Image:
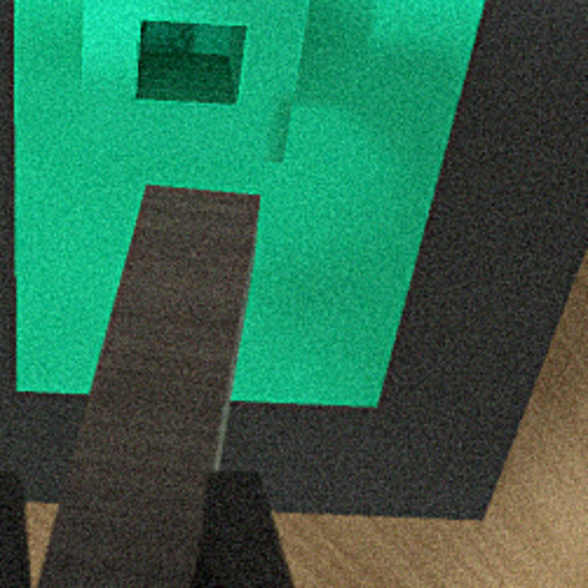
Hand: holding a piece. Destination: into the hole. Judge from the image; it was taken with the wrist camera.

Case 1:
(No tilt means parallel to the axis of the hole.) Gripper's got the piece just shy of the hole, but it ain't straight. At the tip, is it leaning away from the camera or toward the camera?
Toward
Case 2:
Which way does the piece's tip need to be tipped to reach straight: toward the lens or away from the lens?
Away from the lens, by 6°.
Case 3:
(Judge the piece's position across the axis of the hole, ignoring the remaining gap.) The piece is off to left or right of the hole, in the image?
Left
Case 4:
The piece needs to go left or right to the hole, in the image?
Right
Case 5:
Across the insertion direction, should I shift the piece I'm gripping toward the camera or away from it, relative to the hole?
I should shift it toward the camera.
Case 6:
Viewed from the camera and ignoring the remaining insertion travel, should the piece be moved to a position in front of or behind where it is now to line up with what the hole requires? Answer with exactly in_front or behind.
in_front
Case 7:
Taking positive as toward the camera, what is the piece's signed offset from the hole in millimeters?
-2.9 mm
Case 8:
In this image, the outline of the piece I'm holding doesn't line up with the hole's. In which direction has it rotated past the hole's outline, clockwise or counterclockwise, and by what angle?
Counterclockwise, 3°.
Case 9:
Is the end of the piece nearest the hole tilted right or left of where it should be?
right
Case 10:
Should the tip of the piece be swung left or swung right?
It should be swung left.
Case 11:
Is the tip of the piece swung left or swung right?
It's swung right.
